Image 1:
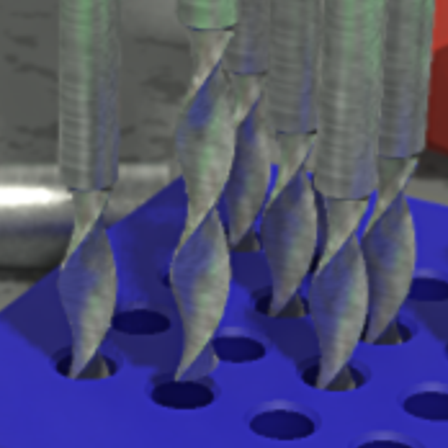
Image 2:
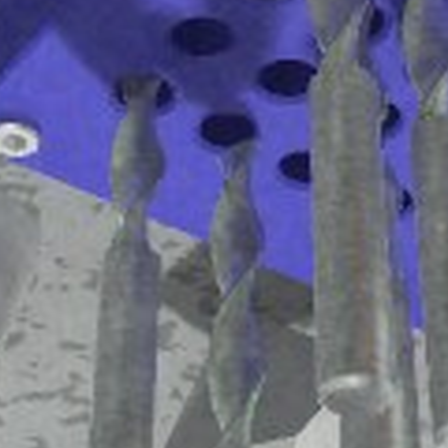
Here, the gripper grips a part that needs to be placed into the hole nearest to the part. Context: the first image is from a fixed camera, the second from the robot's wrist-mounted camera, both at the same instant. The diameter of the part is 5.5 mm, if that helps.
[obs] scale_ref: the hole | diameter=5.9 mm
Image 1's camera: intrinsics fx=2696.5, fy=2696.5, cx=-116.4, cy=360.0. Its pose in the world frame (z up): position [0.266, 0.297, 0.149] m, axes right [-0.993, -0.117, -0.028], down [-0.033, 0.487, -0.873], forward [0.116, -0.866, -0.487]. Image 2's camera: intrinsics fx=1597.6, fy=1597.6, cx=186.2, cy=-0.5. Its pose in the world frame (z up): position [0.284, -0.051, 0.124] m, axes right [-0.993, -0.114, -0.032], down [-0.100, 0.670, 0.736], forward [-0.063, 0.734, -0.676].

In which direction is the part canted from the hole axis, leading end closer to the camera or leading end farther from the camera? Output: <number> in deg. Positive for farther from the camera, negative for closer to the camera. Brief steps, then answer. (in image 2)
If it were straight, the part would be seen about 53° from end-on
It's seen about 53° from end-on
Its rear end leans 53 - 53 = 0°
Answer: 0
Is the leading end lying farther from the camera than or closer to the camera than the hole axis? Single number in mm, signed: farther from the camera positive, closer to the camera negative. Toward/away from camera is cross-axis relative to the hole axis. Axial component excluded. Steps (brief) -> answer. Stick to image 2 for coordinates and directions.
Image 2: leading end at (239, 151), hole at (227, 134)
Image 1: leading end at (196, 370), hole at (182, 390)
Let g be the gap along the axis, d the offset away from image 2's camera, and s the offset to the right in image 2
s ≈ 1.2 mm
In image 2 it looks 1.7 mm out along the axis: 0.79 g + 0.61 d = 1.7
In image 1 it looks 1.9 mm out along the axis: 0.87 g - 0.49 d + 0.06 s = 1.9
Solving: g = 2.1 mm, d = 0.0 mm
Answer: 0.0
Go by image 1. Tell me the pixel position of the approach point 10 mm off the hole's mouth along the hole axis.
(185, 295)
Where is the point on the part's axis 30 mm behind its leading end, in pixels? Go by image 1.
(206, 70)
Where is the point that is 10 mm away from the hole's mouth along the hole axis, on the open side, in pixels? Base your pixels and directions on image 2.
(225, 215)
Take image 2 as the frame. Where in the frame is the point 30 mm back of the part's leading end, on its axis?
(236, 421)
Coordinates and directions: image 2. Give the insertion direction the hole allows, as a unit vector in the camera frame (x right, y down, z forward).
[0.03, -0.74, 0.68]
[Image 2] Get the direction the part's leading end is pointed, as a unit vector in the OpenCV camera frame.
[0.03, -0.74, 0.68]
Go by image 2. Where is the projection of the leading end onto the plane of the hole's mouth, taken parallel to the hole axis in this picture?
(239, 135)
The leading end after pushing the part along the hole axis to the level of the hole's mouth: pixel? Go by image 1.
(195, 390)
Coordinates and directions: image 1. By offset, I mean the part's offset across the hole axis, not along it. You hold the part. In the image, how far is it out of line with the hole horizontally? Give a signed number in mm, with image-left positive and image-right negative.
-1.2 mm
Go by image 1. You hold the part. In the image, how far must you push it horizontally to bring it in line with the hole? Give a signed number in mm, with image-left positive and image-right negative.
+1.2 mm
